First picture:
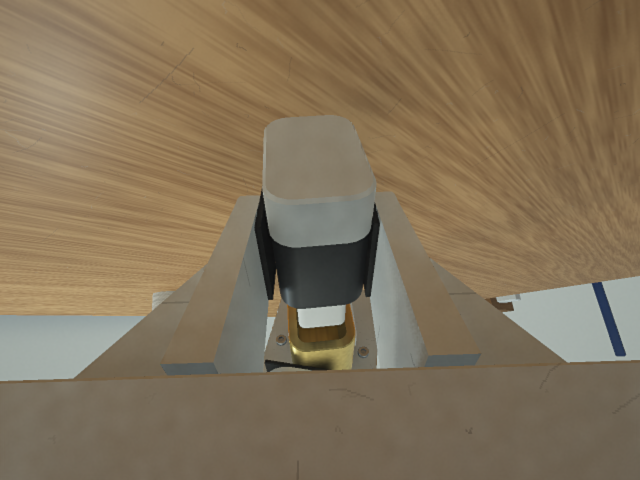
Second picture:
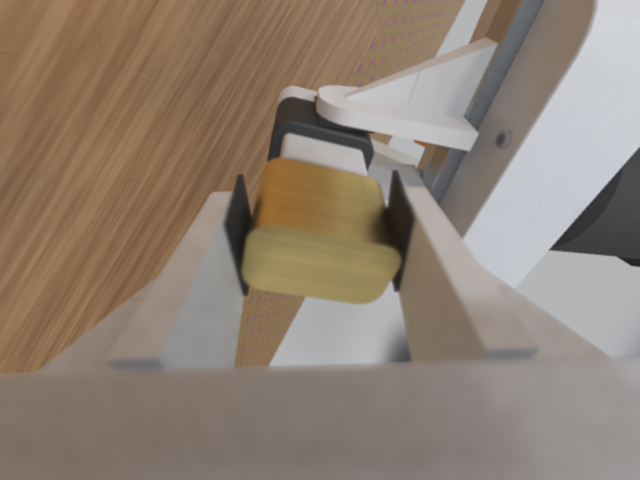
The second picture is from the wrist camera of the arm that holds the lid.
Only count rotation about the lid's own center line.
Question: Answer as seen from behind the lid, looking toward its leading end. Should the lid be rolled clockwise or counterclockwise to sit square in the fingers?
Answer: Counterclockwise
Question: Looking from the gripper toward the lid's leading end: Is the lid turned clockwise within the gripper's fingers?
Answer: Yes
